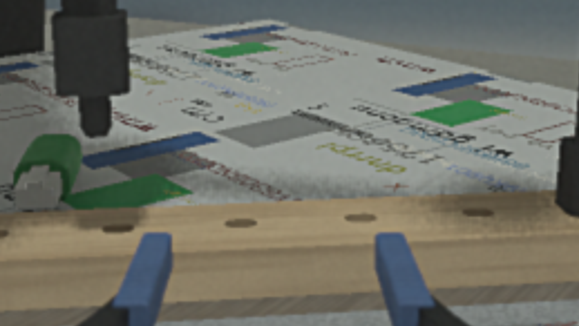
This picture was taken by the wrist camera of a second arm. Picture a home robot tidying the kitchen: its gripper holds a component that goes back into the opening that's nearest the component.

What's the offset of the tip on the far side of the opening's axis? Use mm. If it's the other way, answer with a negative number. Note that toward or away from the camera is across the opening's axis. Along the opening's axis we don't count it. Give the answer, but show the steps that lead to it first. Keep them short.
Tip at (96, 135), opening at (118, 228)
Gap along the axis ≈ 25.9 mm
Pushed straight in, it lands at (102, 238)
Its miss has a component of 9.1 px to the near side
Scale that way ≈ 1.57 px/mm
Offset = 9.1 / 1.57 = 5.8 mm
Final answer: -5.8

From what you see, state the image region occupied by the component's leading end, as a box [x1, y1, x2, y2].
[85, 133, 107, 137]

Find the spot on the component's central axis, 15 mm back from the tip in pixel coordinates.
(93, 72)

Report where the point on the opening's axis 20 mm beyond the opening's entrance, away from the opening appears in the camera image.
(113, 151)

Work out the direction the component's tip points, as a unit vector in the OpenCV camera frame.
[0.01, 0.96, 0.28]
